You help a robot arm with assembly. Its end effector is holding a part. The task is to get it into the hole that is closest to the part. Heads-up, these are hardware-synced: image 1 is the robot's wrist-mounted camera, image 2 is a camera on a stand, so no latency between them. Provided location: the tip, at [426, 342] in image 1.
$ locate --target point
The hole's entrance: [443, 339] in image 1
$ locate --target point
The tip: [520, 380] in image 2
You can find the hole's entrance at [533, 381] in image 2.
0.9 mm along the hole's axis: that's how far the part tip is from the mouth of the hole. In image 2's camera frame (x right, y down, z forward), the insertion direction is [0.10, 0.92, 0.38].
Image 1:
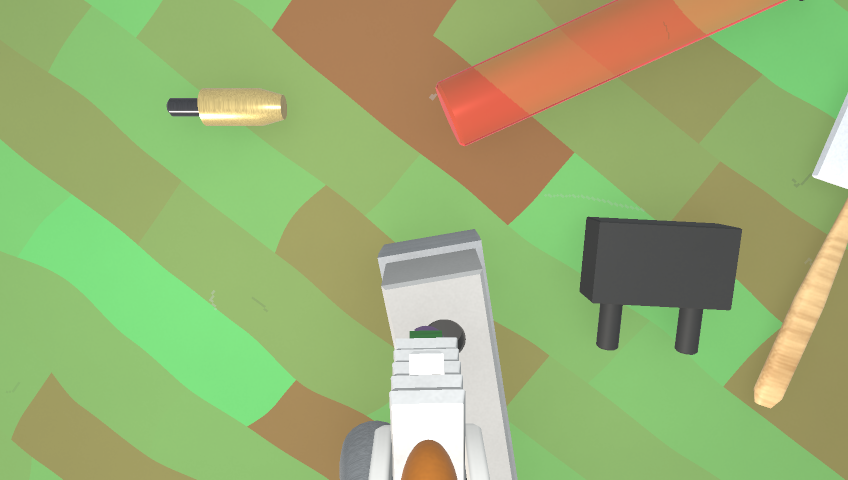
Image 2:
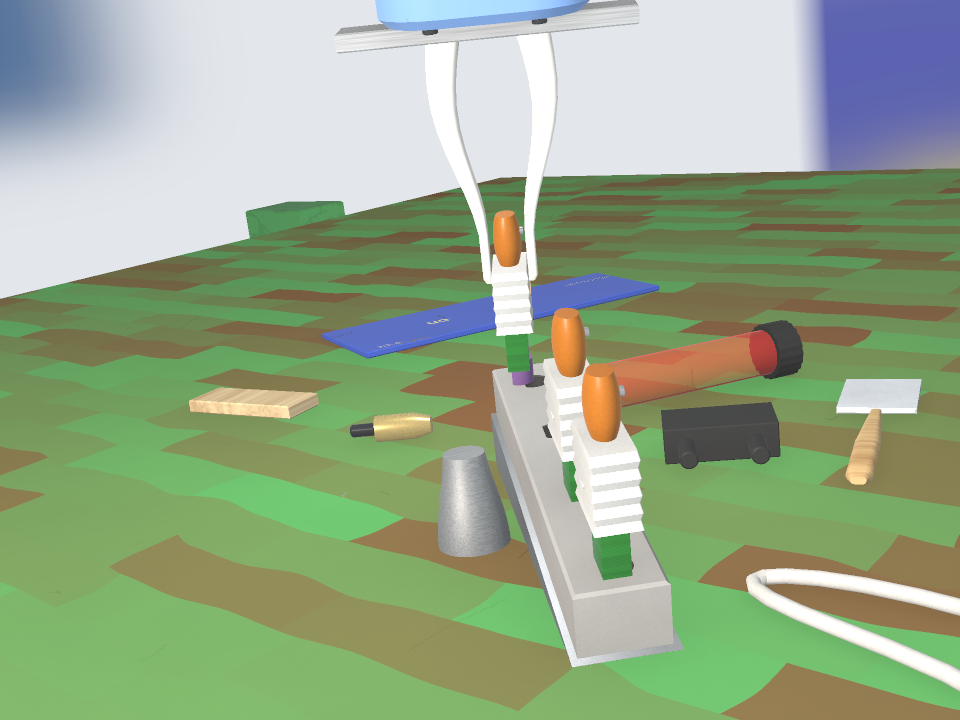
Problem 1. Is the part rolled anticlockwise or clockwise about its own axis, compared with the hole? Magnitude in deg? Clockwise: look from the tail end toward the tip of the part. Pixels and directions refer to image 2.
Clockwise, 9 deg

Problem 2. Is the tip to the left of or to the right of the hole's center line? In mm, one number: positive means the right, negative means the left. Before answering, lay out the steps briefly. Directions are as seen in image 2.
Tip at [520, 380], hole at [533, 381]
Gap along the axis ≈ 0.9 mm
Pushed straight in, it lands at [520, 382]
Its miss has a component of 12.7 px to the left
Scale that way ≈ 2.75 px/mm
Offset = 12.7 / 2.75 = 4.6 mm
Answer: -4.6
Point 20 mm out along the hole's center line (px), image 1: [447, 380]
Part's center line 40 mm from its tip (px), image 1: [428, 444]
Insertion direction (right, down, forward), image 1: [-0.01, -0.27, 0.96]
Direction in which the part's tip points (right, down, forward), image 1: [-0.01, -0.27, 0.96]
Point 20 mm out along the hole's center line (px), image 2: [528, 329]
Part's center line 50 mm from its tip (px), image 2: [508, 248]
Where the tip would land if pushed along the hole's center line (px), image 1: [425, 340]
